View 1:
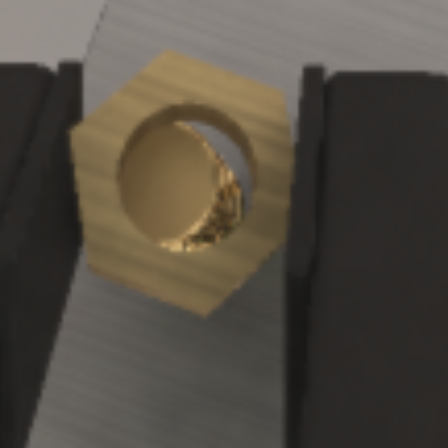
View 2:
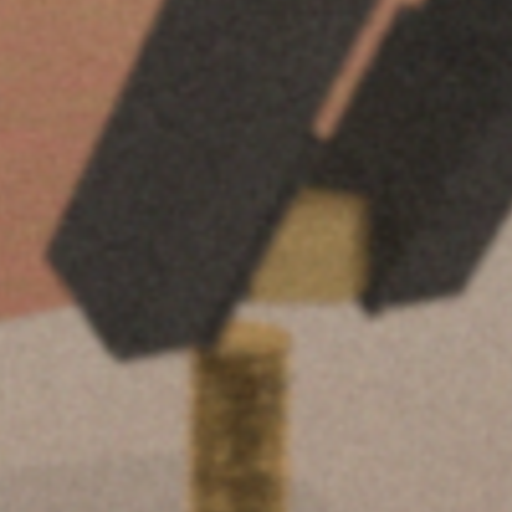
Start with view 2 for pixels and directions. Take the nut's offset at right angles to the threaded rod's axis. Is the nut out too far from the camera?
Yes
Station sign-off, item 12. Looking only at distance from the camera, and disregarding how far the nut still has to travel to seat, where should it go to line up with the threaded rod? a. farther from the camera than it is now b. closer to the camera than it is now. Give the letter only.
b
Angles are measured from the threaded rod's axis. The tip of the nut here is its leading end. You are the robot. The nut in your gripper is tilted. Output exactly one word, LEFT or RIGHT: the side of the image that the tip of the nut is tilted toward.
LEFT
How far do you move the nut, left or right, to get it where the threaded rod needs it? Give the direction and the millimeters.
2.6 mm left
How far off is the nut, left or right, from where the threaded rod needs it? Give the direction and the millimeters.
2.6 mm right
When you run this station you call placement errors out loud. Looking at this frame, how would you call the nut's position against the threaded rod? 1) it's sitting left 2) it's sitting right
2
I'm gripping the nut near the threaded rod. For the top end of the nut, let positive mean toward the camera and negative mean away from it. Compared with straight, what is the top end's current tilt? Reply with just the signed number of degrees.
-6
